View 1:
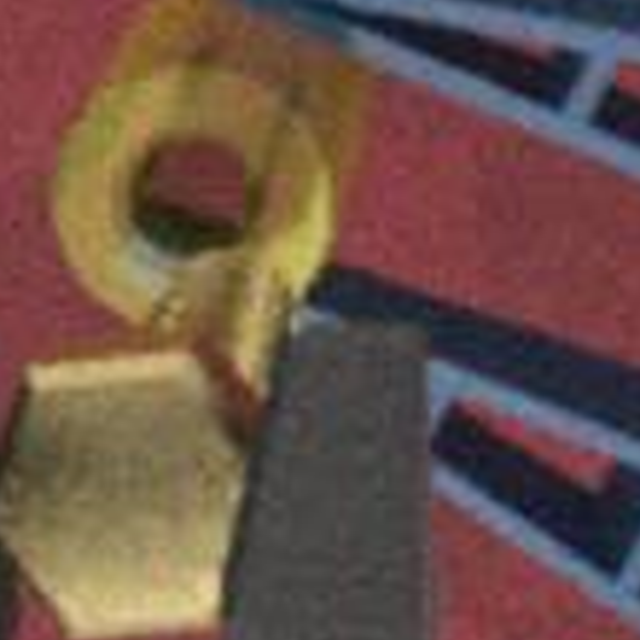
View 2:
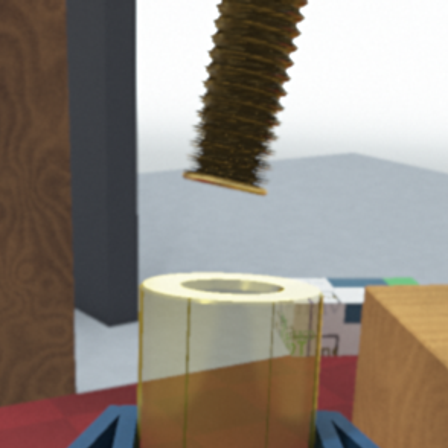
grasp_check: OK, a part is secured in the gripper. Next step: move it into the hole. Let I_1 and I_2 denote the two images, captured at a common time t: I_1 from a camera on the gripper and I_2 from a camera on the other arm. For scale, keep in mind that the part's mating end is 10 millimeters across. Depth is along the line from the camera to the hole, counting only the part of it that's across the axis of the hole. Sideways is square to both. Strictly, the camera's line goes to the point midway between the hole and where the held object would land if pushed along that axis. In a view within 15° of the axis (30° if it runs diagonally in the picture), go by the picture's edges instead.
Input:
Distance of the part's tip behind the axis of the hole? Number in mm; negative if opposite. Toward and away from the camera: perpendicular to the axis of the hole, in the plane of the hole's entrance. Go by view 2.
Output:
-5.7

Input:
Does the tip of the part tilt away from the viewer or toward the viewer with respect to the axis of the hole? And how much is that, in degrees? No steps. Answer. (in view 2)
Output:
4° toward

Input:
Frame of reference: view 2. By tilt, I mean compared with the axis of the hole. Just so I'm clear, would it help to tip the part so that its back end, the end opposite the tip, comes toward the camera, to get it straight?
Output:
Yes
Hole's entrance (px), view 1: (192, 206)
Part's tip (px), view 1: (231, 313)
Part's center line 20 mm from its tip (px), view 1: (194, 378)
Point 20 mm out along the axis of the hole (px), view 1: (149, 306)
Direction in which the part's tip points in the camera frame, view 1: [-0.05, -0.26, 0.96]
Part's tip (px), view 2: (224, 187)
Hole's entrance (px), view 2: (232, 286)
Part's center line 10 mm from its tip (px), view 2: (243, 95)
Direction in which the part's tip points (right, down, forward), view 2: [-0.21, 0.96, 0.16]
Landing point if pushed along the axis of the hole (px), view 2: (219, 293)
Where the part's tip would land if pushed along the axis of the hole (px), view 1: (251, 254)
